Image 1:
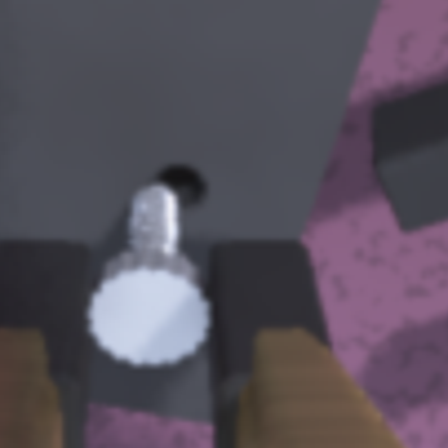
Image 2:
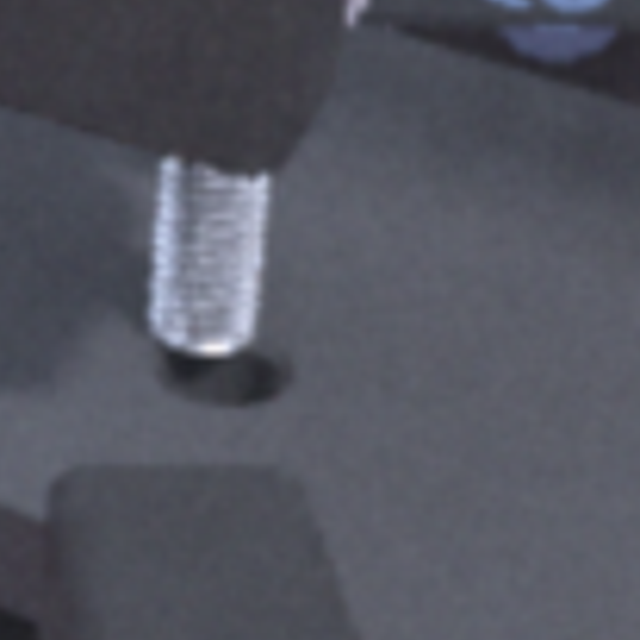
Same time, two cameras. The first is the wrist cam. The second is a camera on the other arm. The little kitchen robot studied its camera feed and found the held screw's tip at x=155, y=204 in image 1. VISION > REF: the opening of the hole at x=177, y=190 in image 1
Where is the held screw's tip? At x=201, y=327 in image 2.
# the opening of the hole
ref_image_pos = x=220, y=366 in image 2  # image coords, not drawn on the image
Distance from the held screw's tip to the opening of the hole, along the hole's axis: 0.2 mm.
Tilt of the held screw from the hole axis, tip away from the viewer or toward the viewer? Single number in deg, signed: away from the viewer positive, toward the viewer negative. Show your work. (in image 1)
Tip at x=155, y=204
20 mm back along its center line: x=149, y=309
If it were straight, that would be at x=152, y=309
The difference has a component of 0.6 px toward the viewer
At about 7.96 px/mm, that's 0.6 / 7.96 = 0.1 mm
Its tail end leans asin(0.1 / 20) = 0° that way
Answer: 0
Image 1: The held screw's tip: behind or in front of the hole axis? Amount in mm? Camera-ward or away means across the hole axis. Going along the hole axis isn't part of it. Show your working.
Image 1: tip at x=155, y=204, hole at x=177, y=190
Image 2: tip at x=201, y=327, hole at x=220, y=366
Let g be the gap along the axis, d the offset away from image 1's camera, and s the offset to the right in image 1
s ≈ -2.5 mm
In image 1 it looks 1.5 mm out along the axis: 0.52 g + 0.85 d + 0.01 s = 1.5
In image 2 it looks 1.7 mm out along the axis: 0.85 g + 0.13 d - 0.52 s = 1.7
Solving: g = 0.2 mm, d = 1.7 mm
Answer: Behind, 1.7 mm
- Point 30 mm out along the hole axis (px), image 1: x=178, y=358
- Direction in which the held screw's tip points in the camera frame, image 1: [0.03, -0.45, 0.89]
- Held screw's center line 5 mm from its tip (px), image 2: x=209, y=235
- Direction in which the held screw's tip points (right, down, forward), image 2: [-0.01, 0.89, 0.45]
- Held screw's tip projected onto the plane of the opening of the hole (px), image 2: x=201, y=331
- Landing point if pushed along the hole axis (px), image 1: x=155, y=203
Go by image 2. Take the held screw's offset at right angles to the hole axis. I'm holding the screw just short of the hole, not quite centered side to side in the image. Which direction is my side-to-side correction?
Rightward.
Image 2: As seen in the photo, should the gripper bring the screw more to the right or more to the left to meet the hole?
It should bring it more to the right.
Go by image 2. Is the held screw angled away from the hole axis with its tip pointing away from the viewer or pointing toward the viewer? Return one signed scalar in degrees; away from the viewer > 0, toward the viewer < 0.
-1
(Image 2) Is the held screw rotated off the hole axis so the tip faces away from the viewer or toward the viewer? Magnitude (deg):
Toward, 1°
